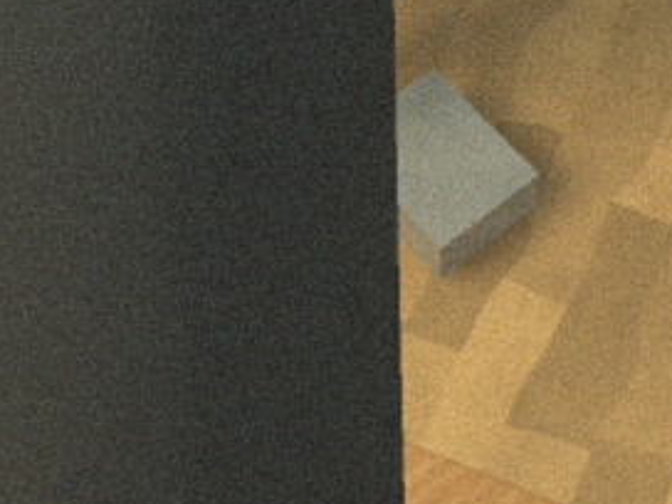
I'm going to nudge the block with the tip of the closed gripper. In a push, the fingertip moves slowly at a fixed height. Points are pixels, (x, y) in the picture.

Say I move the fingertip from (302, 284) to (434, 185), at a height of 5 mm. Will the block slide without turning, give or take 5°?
Yes.
